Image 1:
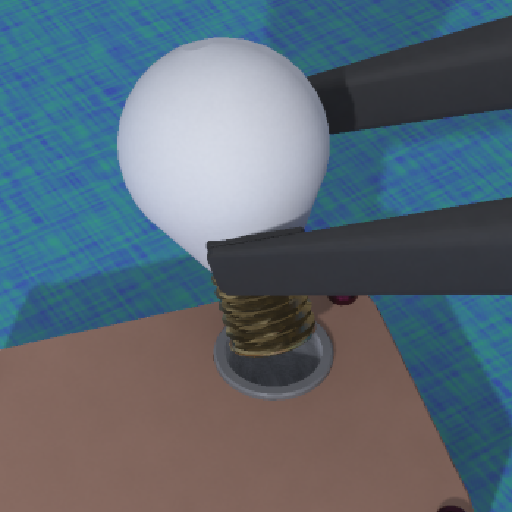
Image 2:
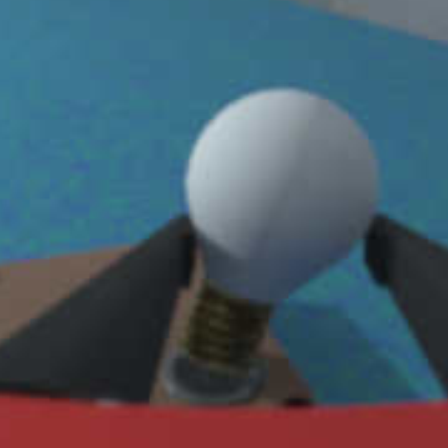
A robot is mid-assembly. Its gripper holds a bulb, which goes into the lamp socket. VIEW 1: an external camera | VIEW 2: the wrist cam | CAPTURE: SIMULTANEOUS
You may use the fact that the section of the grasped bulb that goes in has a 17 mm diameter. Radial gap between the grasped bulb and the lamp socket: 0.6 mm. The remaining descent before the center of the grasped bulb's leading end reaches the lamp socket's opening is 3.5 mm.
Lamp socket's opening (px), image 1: (273, 350)
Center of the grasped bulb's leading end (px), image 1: (273, 338)
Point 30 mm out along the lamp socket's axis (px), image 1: (275, 234)
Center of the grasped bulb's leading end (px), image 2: (213, 355)
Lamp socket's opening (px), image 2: (215, 368)
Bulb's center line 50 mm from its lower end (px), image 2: (303, 133)
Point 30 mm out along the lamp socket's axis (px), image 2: (211, 247)
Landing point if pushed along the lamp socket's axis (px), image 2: (214, 368)
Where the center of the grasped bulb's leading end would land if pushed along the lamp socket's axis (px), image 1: (273, 351)
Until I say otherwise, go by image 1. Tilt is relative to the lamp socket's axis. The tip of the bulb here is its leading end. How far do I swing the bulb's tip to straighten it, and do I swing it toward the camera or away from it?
23°, away from the camera
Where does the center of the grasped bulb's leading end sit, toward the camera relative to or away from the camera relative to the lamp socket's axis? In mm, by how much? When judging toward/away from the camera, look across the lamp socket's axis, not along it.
0 mm
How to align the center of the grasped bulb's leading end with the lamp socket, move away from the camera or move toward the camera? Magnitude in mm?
0 mm
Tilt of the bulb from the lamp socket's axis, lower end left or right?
Right
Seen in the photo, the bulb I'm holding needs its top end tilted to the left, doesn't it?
No
